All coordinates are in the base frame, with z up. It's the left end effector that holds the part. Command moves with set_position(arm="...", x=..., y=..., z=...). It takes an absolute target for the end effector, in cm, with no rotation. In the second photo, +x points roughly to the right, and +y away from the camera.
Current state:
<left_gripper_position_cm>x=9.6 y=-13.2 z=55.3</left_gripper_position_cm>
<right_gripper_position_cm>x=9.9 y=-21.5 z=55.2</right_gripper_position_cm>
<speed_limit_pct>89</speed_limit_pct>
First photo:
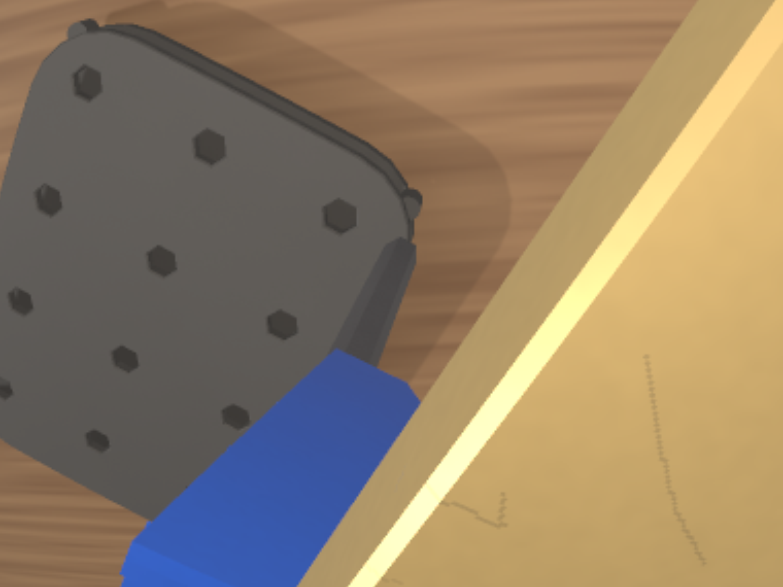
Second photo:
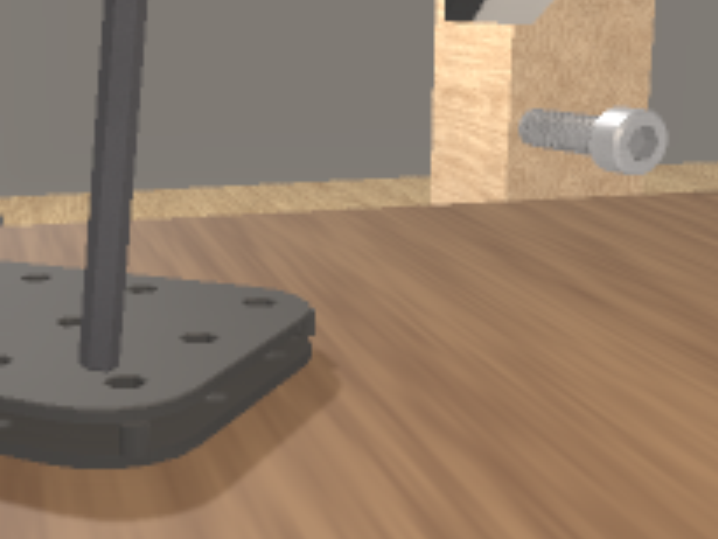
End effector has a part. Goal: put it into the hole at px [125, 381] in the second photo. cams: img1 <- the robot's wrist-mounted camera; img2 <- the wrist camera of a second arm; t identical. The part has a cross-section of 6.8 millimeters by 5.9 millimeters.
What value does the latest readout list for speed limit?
89%
